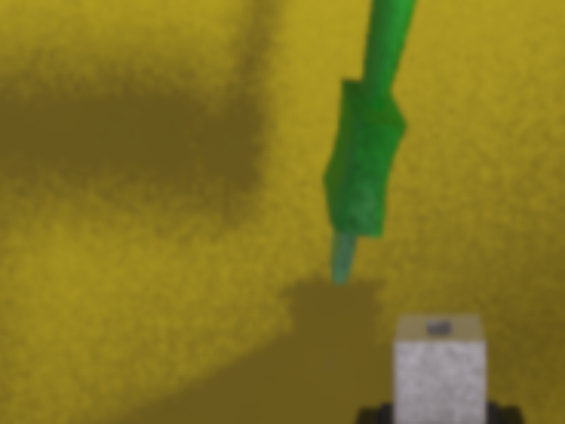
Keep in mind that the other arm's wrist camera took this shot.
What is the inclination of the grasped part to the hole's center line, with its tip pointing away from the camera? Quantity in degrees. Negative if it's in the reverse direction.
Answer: 15
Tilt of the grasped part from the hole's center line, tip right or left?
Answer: left
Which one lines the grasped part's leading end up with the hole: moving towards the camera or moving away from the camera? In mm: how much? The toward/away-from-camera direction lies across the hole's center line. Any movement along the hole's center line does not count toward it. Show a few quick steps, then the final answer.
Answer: Tip at x=337, y=272, hole at x=439, y=327
Gap along the axis ≈ 7.2 mm
Pushed straight in, it lands at x=337, y=337
Its miss has a component of 8.2 px towards the camera
Scale that way ≈ 1.8 px/mm
Offset = 8.2 / 1.8 = 4.6 mm
Answer: 4.6 mm away
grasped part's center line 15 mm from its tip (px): x=364, y=141
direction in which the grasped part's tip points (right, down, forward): [-0.23, 0.91, 0.34]
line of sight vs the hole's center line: 79°
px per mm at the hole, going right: 8.7
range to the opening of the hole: 11.3 cm
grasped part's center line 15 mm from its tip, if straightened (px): x=334, y=133
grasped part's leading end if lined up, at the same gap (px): x=439, y=265
